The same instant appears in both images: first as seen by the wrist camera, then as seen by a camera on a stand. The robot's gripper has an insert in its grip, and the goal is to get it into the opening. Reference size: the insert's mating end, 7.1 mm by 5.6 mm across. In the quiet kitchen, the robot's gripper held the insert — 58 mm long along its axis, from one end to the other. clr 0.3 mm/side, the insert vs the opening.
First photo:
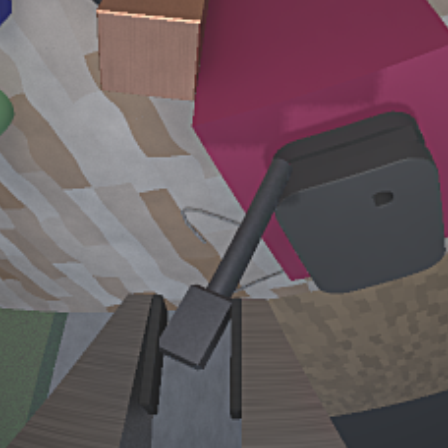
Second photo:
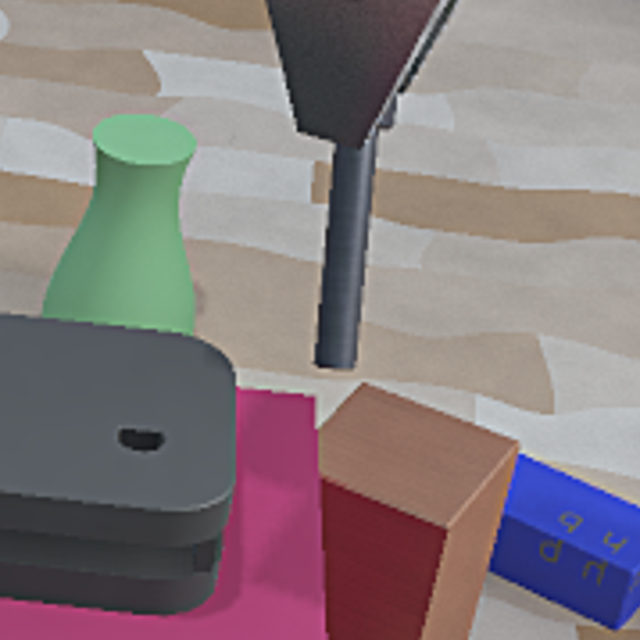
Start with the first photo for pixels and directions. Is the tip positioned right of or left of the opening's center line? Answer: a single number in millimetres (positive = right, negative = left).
-26.4
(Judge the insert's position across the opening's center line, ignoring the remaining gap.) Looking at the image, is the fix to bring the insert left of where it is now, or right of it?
The fix is to bring it right.
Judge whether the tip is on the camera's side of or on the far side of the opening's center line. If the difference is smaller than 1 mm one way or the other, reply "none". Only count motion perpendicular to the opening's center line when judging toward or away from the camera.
Camera's side
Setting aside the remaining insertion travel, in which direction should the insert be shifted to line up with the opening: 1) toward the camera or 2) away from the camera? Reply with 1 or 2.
2
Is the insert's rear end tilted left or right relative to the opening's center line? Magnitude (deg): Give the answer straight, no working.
Left, 27°
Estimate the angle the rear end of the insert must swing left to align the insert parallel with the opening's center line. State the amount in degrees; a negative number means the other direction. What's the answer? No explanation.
-27
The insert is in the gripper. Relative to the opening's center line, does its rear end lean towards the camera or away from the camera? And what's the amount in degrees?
Away, 6°
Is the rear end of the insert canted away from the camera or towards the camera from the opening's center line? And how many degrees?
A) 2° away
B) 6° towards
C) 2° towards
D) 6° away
D
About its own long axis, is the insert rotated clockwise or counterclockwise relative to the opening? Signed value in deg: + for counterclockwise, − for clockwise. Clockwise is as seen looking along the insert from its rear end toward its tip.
-21
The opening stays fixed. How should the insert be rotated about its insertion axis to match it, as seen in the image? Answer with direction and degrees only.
counterclockwise 21 degrees
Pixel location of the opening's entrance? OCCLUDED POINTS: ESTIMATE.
(381, 199)
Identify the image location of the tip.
(281, 164)
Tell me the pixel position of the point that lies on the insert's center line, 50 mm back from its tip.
(194, 332)
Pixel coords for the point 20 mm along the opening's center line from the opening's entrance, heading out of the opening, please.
(396, 251)
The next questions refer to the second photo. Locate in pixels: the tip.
(334, 367)
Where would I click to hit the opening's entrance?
(140, 436)
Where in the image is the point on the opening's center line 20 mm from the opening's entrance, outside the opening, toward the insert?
(157, 334)
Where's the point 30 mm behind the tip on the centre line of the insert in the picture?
(351, 189)
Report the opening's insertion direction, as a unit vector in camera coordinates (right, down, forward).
[-0.03, 0.78, 0.62]
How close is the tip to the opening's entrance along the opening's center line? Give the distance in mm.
2.4 mm
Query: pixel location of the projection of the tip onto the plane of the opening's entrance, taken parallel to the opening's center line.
(332, 379)
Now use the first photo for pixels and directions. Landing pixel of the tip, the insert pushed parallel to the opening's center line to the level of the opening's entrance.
(280, 158)
